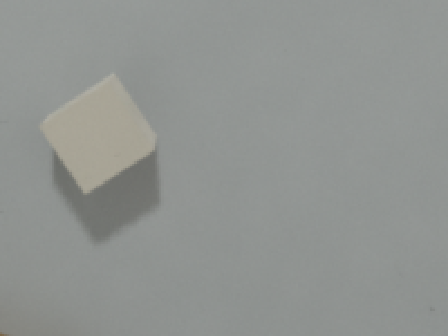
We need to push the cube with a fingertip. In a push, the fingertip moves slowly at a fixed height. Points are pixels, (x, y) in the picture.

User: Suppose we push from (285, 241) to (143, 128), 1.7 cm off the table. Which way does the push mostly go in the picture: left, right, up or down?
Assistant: left

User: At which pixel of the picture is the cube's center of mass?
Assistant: (100, 131)

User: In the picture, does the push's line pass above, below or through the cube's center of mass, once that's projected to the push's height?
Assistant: Above it

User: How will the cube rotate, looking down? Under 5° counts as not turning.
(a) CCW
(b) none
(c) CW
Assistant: a
